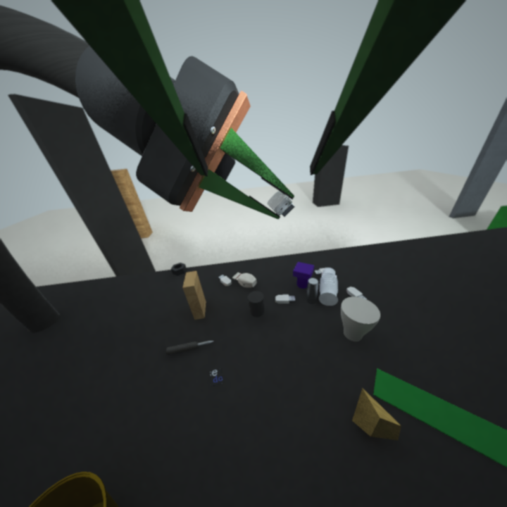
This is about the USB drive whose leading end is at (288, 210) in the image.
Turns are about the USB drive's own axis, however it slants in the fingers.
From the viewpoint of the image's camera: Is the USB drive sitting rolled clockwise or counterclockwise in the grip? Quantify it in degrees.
9 deg clockwise
